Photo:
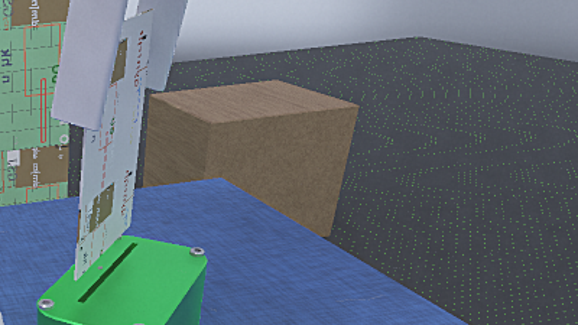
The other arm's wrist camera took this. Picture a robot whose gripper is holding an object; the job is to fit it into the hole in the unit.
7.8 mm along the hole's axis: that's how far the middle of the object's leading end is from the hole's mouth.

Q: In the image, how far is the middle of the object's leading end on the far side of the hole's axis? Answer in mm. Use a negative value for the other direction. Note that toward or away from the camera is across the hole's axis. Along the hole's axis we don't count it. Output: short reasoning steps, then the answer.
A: Tip at (104, 251), hole at (110, 270)
Gap along the axis ≈ 7.8 mm
Pushed straight in, it lands at (103, 268)
Its miss has a component of 1.4 px away from the camera
Scale that way ≈ 1.17 px/mm
Offset = 1.4 / 1.17 = 1.2 mm
Answer: +1.2

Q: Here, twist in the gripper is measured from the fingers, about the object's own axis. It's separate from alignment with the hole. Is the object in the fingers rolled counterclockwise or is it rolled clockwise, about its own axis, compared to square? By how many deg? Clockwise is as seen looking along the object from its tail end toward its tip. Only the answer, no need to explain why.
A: counterclockwise, 1°

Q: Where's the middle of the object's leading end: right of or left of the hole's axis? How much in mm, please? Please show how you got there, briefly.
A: Tip at (104, 251), hole at (110, 270)
Gap along the axis ≈ 7.8 mm
Pushed straight in, it lands at (103, 268)
Its miss has a component of 6.7 px left
Scale that way ≈ 2.58 px/mm
Offset = 6.7 / 2.58 = 2.6 mm
Answer: left, 2.6 mm

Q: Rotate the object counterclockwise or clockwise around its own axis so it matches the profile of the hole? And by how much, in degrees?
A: 0°

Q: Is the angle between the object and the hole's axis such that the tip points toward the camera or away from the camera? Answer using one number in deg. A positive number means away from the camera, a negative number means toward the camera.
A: +1

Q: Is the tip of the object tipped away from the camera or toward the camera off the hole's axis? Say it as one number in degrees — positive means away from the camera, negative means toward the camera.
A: +1

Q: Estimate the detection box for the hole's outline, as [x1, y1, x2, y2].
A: [77, 242, 138, 303]

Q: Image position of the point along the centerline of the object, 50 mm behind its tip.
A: (115, 126)

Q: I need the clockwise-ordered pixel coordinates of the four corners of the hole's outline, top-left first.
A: (132, 242), (138, 243), (83, 303), (77, 301)

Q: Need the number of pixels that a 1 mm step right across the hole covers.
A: 2.6

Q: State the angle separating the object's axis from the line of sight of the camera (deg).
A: 63°

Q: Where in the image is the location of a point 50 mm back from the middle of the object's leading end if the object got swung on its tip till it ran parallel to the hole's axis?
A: (110, 126)
